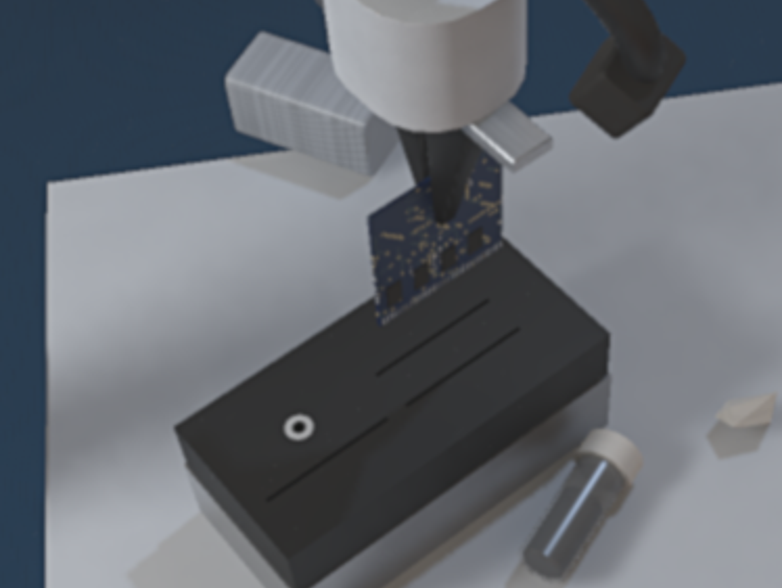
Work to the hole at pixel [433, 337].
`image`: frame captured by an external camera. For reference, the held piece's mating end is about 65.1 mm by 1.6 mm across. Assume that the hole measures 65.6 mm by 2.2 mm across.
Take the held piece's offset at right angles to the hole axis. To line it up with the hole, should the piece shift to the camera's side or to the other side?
the other side
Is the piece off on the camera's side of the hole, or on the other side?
the camera's side
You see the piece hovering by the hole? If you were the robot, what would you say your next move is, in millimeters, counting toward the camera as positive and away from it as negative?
-15.9 mm
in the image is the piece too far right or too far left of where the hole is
too far right
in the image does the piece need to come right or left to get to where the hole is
left
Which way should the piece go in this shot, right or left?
It should go left.
